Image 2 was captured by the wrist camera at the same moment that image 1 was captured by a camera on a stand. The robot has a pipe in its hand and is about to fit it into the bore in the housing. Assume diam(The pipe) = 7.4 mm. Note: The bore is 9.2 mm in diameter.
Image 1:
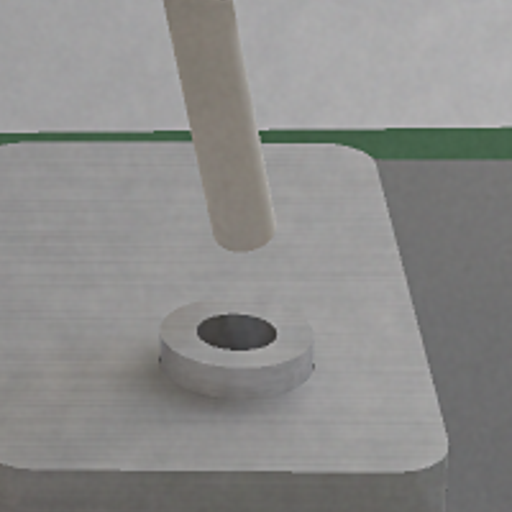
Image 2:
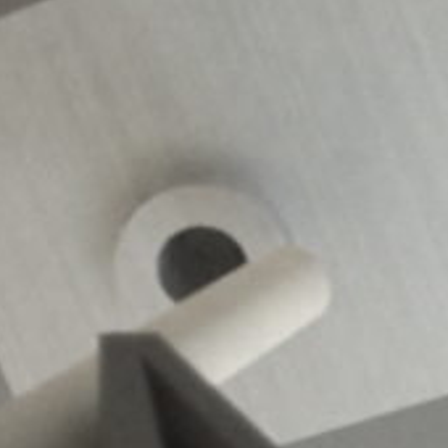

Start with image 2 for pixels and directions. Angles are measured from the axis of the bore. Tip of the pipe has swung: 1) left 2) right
2
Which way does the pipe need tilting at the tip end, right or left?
Left
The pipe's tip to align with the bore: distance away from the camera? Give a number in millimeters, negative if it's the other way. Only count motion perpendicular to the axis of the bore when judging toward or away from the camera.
4.1
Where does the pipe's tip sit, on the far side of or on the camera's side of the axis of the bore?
Camera's side
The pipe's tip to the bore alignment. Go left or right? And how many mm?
Left, 8.6 mm
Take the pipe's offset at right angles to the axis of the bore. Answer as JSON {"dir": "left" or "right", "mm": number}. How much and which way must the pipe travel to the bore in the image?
{"dir": "left", "mm": 8.6}
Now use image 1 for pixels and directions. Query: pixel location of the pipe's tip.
(244, 228)
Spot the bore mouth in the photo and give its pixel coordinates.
(236, 332)
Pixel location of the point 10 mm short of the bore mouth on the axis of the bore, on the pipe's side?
(239, 253)
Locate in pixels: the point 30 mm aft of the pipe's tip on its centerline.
(206, 42)
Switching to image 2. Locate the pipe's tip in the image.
(292, 284)
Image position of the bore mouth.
(202, 269)
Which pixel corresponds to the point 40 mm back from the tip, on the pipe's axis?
(49, 437)
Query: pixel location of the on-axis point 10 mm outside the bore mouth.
(191, 308)
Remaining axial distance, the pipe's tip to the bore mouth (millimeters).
8.6 mm
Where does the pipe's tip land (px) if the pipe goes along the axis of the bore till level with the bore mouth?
(298, 251)
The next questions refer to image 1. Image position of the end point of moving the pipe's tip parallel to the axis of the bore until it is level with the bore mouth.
(242, 295)
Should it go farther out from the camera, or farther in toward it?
Farther in toward the camera, 9.6 mm.
